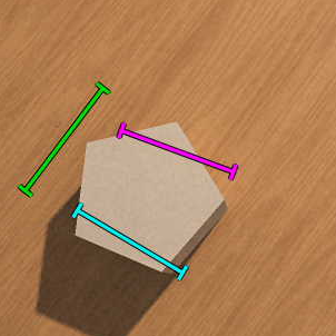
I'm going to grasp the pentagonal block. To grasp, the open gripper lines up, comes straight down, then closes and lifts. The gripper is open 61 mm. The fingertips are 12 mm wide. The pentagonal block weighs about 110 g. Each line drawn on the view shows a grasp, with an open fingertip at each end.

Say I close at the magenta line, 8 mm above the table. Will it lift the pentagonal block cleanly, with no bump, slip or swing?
No
